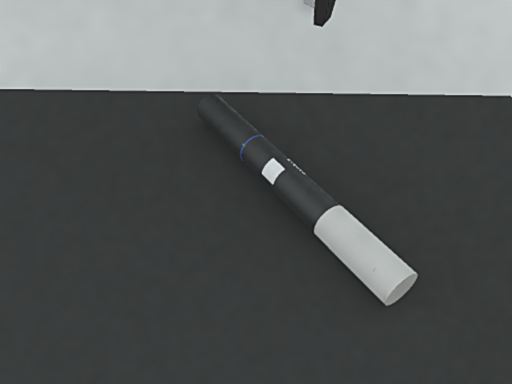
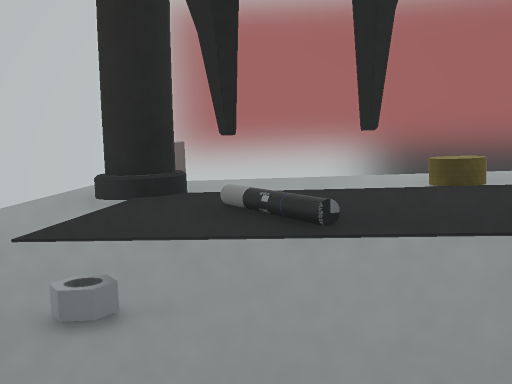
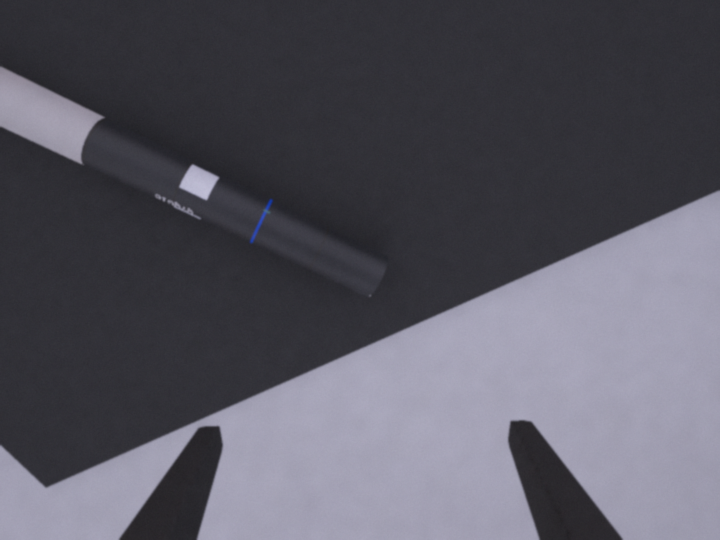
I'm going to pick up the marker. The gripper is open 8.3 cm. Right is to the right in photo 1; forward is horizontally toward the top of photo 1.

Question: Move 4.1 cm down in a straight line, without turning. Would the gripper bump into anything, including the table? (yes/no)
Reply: no
